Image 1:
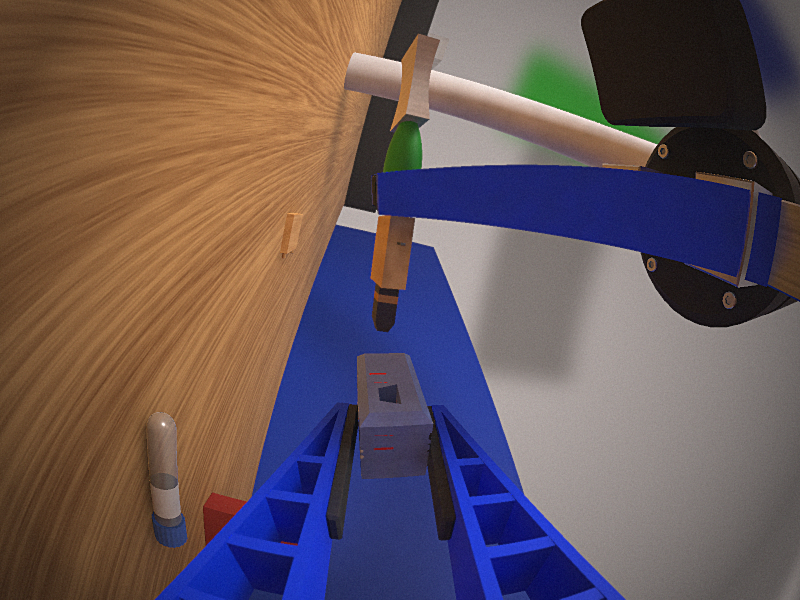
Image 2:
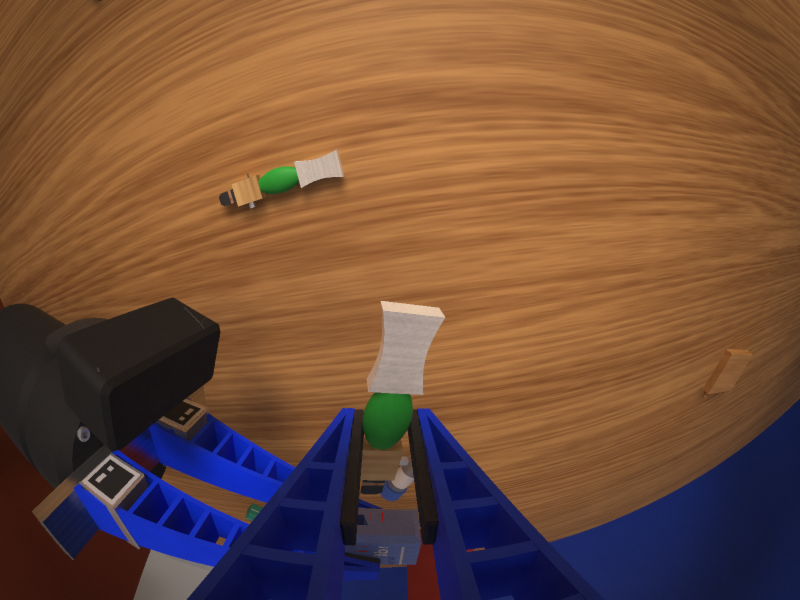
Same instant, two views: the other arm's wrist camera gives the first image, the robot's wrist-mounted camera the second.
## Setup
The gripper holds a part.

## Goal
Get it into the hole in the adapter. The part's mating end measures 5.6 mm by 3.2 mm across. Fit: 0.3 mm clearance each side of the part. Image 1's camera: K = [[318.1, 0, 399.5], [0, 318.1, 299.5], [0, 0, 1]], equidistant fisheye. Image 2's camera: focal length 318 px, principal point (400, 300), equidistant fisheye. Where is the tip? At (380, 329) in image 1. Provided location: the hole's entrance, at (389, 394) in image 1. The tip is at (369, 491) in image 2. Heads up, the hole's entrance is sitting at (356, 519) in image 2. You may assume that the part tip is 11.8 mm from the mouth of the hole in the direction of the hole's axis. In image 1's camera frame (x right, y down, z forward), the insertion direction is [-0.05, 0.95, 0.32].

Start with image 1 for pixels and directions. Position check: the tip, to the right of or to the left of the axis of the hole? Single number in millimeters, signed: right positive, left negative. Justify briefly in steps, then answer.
Tip at (380, 329), hole at (389, 394)
Gap along the axis ≈ 11.8 mm
Pushed straight in, it lands at (379, 384)
Its miss has a component of 9.9 px left
Scale that way ≈ 5.24 px/mm
Offset = 9.9 / 5.24 = 1.9 mm
Answer: -1.9
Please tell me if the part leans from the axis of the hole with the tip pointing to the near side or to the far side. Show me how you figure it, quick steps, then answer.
If it were straight, the part would be seen about 66° from end-on
It's seen about 73° from end-on
Its back end leans 73 - 66 = 7° to the far side, so its tip points to the near side
Answer: near side
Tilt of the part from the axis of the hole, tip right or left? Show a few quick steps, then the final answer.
Tip at (380, 329)
50 mm back along its center line: (417, 63)
If it were straight, that would be at (394, 45)
The difference has a component of 24.9 px right
At about 5.73 px/mm, that's 24.9 / 5.73 = 4.3 mm
Its back end leans asin(4.3 / 50) = 5° that way, so its tip points left
Answer: left
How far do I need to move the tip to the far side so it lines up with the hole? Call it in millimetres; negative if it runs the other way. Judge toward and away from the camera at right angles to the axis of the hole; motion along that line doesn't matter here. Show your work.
Image 1: tip at (380, 329), hole at (389, 394)
Image 2: tip at (369, 491), hole at (356, 519)
Let g be the gap along the axis, d the offset away from image 1's camera, and s the offset to the right in image 1
s ≈ -1.9 mm
In image 1 it looks 11.5 mm out along the axis: 0.81 g + 0.58 d + 0.01 s = 11.5
In image 2 it looks 3.6 mm across the axis (right is positive): 0.98 d - 0.18 s = 3.6
Solving: g = 11.8 mm, d = 3.3 mm
Answer: -3.3
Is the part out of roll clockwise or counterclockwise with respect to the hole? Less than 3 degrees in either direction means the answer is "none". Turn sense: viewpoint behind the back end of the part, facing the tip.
counterclockwise
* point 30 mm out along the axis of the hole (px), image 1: (396, 229)
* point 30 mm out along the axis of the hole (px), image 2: (355, 446)
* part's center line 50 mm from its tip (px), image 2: (408, 326)
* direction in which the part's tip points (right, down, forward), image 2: [-0.19, 0.91, 0.36]
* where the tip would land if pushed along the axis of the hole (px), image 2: (368, 516)
